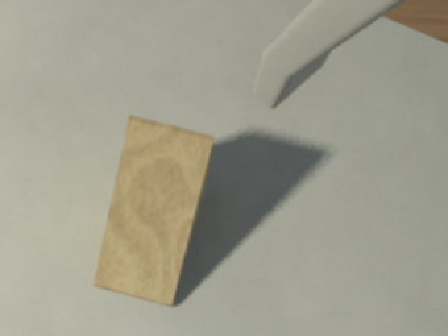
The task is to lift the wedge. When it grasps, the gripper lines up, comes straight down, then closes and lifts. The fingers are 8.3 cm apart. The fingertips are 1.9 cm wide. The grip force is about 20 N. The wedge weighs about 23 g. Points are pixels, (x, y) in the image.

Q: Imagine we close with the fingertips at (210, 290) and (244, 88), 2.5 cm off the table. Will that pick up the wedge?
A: No.
